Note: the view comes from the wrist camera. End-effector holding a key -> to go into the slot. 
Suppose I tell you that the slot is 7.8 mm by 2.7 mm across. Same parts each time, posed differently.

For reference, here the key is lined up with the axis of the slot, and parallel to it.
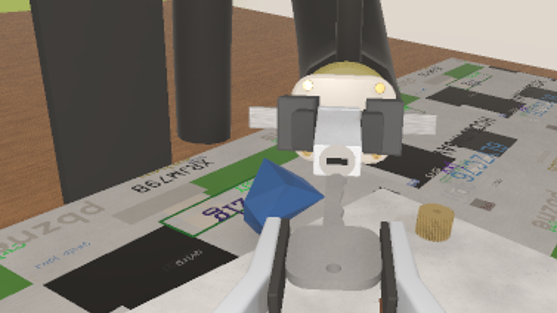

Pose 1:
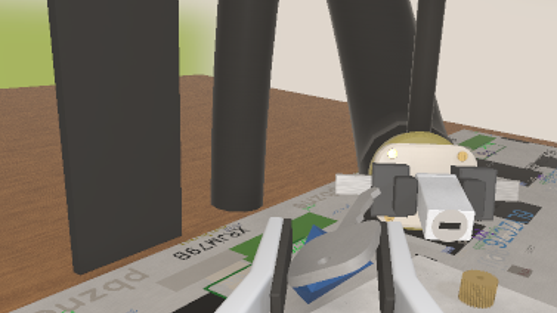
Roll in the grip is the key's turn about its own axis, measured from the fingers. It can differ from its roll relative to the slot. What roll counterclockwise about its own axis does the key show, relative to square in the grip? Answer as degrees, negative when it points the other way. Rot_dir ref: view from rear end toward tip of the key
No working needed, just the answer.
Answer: 27
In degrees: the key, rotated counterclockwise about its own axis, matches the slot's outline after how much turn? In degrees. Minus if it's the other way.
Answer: -27
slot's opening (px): (449, 225)
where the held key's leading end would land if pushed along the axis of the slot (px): (371, 184)

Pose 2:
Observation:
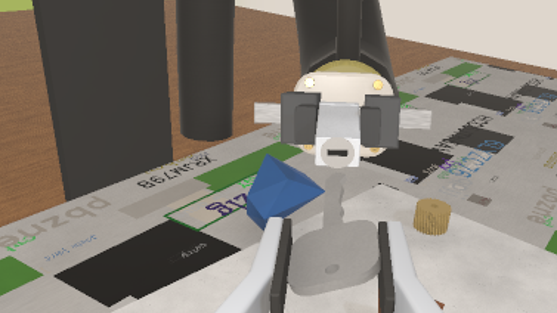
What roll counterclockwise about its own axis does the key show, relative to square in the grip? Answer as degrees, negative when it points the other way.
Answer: 19
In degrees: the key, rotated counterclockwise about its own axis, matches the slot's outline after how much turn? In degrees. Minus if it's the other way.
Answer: -19
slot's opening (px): (337, 152)
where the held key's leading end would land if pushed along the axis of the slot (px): (337, 143)

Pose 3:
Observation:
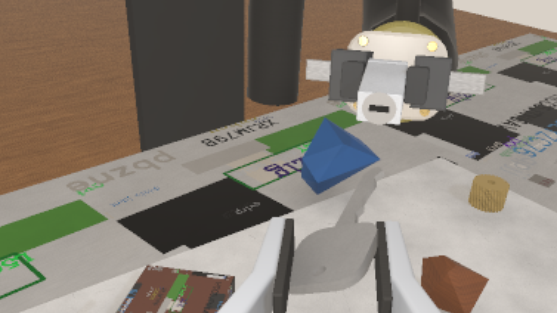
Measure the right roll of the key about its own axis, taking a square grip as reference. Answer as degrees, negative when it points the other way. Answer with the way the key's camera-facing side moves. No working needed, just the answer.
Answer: -26
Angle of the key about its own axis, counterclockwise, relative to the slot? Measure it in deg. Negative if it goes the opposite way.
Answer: 25
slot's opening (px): (379, 108)
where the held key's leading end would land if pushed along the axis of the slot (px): (386, 123)
